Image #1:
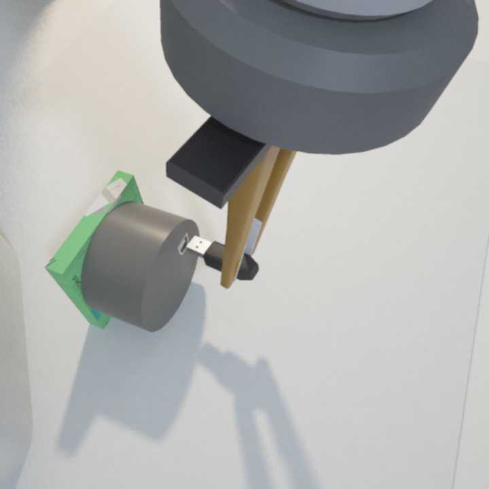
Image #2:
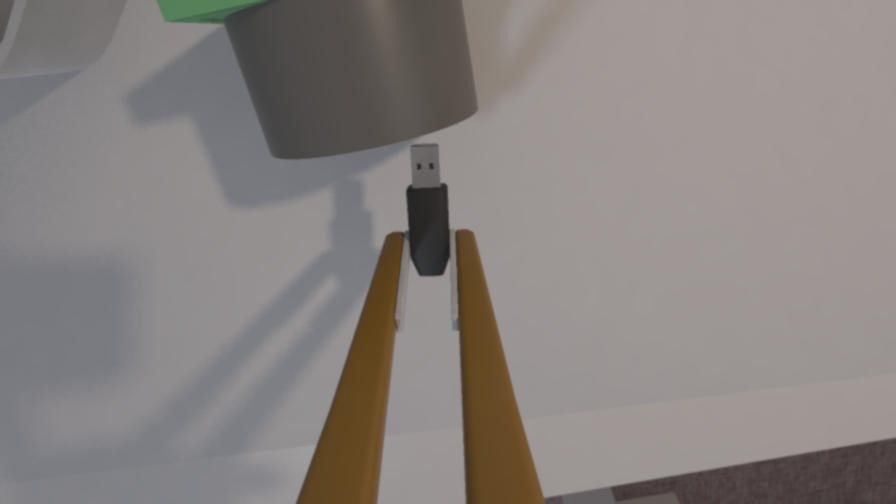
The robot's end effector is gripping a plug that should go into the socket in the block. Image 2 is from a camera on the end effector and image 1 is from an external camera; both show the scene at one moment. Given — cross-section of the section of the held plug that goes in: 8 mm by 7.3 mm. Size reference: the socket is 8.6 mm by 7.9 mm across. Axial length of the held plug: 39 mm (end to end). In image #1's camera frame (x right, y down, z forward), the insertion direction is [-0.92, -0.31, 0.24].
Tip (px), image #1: (191, 245)
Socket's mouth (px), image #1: (183, 245)
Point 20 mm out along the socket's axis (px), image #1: (217, 256)
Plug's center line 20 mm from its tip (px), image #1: (222, 258)
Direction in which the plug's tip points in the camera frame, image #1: [-0.85, -0.34, 0.41]
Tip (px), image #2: (424, 144)
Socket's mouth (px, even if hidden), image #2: (421, 123)
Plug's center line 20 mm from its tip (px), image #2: (428, 212)
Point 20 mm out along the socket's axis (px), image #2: (435, 189)
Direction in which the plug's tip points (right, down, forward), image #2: [-0.04, -0.95, -0.31]
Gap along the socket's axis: 5 mm
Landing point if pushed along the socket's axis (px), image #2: (420, 125)
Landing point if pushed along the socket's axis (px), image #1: (182, 242)

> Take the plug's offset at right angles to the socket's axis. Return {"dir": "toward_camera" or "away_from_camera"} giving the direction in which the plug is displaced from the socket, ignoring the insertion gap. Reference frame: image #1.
{"dir": "toward_camera"}

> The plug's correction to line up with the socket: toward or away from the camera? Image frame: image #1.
Away

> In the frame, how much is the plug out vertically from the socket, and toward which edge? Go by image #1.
1 mm, toward the top edge

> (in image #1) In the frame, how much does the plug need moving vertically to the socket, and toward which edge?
1 mm, toward the bottom edge

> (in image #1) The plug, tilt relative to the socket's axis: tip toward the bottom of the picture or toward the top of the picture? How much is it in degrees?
4 degrees up

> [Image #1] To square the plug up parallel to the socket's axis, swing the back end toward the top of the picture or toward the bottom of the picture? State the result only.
Up

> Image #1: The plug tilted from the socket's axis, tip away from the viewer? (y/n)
Yes

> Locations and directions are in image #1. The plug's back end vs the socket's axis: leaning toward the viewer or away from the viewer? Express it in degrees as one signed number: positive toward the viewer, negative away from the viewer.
10
